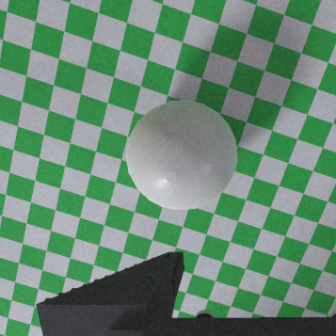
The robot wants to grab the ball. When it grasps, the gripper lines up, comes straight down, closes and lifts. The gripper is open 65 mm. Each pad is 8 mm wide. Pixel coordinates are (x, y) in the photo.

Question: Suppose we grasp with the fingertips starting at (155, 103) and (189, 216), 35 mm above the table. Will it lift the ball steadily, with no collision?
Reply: Yes.
